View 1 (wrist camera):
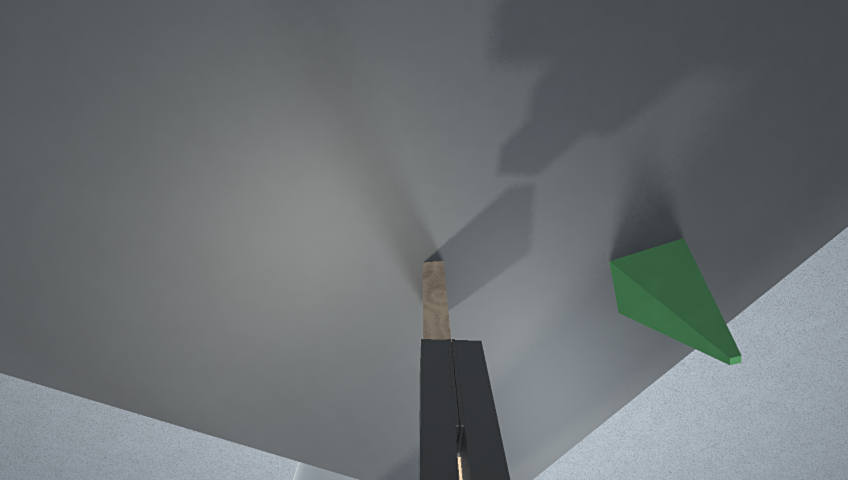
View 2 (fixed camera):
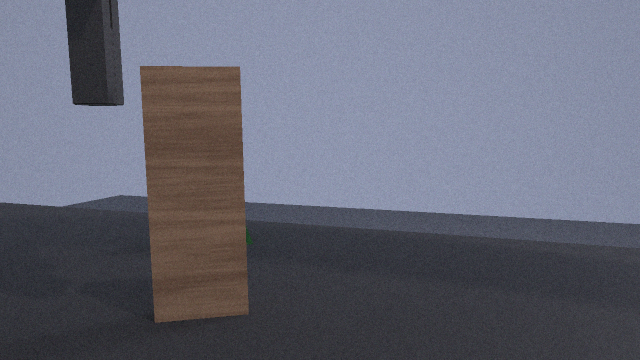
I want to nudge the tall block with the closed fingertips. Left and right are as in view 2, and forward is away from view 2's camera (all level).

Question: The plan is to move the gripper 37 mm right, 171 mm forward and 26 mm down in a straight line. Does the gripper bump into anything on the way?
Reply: No.
